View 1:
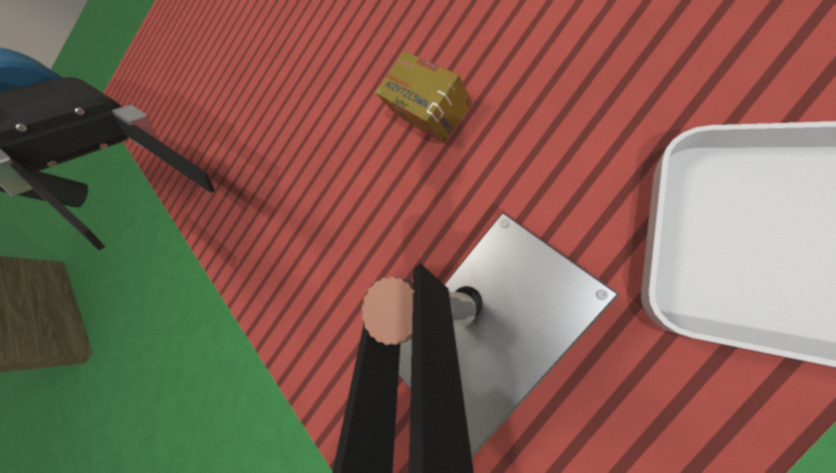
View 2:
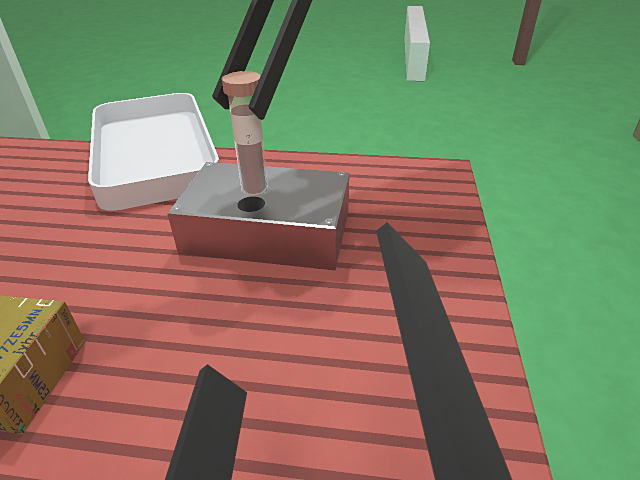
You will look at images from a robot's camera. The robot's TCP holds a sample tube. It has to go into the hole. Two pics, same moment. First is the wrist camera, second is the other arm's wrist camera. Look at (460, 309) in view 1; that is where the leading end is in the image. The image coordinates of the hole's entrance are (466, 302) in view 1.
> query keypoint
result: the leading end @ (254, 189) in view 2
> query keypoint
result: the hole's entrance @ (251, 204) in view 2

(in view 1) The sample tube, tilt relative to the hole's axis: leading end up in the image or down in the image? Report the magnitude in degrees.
0°
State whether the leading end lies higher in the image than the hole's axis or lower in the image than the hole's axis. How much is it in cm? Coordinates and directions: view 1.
0.40 cm lower
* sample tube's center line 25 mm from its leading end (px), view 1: (444, 309)
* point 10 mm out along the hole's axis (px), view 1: (461, 302)
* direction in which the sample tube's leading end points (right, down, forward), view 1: [0.43, 0.20, 0.88]
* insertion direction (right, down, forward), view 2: [0.01, 0.79, 0.61]
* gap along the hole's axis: 1.10 cm
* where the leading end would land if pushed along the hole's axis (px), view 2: (256, 202)
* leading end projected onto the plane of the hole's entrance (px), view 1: (466, 309)
